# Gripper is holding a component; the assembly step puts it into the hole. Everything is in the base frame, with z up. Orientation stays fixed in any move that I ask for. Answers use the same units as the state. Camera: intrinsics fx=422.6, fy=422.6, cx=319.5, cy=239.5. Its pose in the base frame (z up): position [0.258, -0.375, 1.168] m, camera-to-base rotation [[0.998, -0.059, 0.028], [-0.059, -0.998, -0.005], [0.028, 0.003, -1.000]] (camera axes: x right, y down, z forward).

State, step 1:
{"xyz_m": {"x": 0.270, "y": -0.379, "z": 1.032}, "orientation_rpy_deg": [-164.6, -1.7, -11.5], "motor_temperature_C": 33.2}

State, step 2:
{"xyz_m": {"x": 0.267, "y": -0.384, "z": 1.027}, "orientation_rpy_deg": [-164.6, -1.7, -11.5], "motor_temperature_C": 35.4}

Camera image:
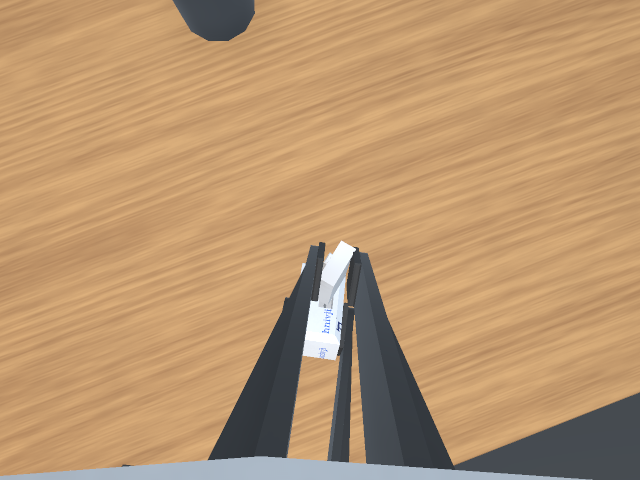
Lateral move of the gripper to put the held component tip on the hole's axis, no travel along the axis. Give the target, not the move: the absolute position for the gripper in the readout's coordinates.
{"x": 0.266, "y": -0.383, "z": 1.026}
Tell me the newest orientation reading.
[-164.6, -1.7, -11.5]
